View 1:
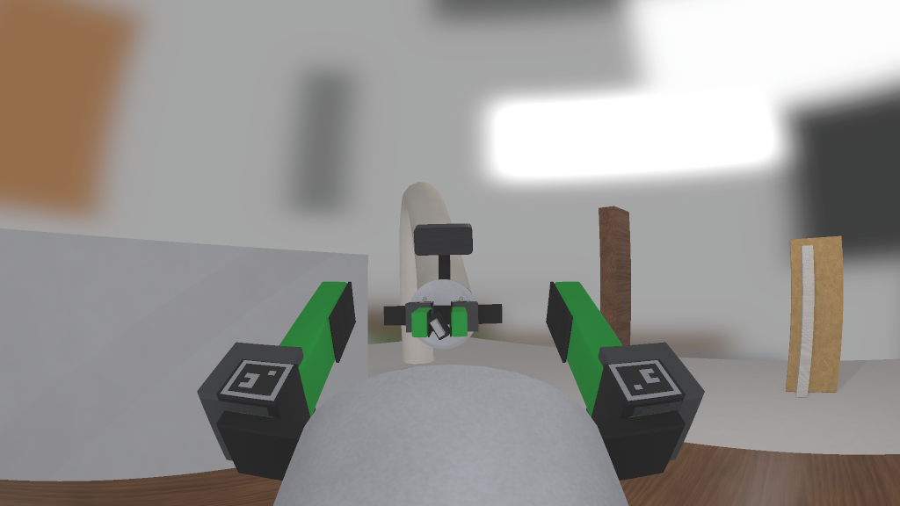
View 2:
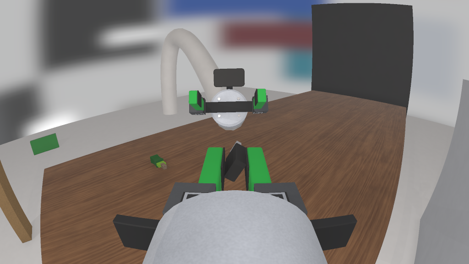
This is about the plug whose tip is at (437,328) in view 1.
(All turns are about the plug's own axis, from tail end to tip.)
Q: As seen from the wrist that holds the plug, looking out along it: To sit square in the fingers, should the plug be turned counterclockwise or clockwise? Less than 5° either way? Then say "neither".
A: counterclockwise
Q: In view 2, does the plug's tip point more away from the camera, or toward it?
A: away
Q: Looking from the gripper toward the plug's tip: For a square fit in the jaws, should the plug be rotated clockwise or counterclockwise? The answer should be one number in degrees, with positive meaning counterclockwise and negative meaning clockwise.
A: 30.1
